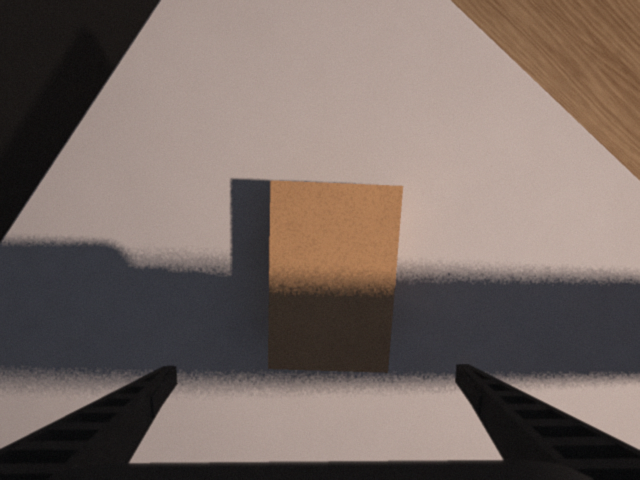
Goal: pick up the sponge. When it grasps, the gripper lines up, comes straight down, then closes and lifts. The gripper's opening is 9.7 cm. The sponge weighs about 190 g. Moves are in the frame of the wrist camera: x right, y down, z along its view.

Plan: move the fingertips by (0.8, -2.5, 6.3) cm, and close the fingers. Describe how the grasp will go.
The fingers miss it, and close on air.

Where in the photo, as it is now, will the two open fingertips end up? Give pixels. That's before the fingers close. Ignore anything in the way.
(242, 280) and (422, 280)
